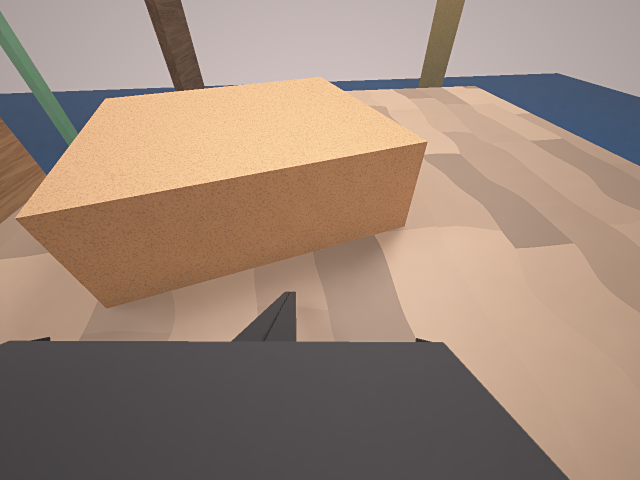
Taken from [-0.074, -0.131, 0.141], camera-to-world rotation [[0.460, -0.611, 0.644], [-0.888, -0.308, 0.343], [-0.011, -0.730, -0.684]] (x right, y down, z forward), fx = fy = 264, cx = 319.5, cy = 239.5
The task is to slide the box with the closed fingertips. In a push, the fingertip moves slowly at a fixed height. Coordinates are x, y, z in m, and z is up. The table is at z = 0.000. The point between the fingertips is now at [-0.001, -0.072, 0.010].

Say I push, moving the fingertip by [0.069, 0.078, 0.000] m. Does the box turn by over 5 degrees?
No.

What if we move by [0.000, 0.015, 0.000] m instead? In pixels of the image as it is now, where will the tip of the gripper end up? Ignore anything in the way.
[269, 286]
